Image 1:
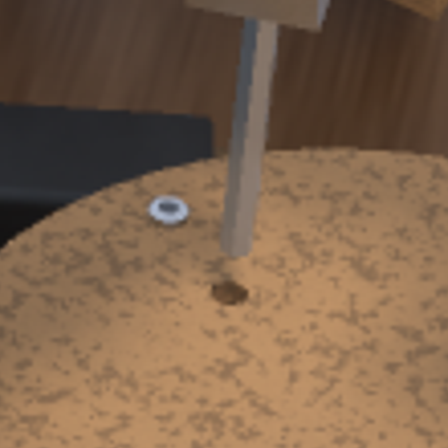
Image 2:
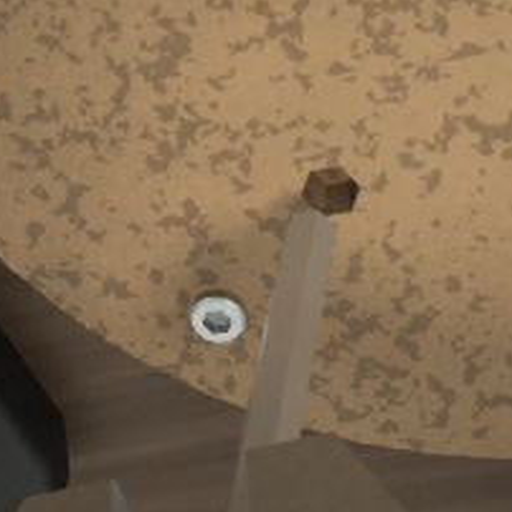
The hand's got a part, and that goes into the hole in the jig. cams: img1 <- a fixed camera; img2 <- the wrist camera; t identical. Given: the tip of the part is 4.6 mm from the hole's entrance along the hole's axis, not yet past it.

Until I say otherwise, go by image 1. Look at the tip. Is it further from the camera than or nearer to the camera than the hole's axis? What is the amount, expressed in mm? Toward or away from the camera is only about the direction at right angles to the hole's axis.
0.9 mm further

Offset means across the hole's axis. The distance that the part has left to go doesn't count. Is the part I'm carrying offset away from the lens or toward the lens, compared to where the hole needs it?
It's offset away from the lens.

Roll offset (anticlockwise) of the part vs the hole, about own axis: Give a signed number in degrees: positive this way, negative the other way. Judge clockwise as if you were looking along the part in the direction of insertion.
0

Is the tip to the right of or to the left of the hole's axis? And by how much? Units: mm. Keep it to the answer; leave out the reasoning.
0.2 mm right

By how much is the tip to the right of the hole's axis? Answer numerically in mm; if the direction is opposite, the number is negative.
0.2
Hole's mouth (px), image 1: (229, 293)
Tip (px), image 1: (235, 249)
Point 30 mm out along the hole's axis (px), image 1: (258, 32)
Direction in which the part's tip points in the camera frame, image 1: [-0.07, 0.68, 0.73]
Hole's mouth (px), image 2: (330, 191)
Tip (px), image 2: (310, 229)
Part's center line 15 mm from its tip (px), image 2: (283, 364)
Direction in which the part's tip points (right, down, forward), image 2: [0.12, -0.58, 0.81]
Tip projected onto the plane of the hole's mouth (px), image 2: (317, 193)
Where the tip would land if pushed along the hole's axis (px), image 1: (231, 287)
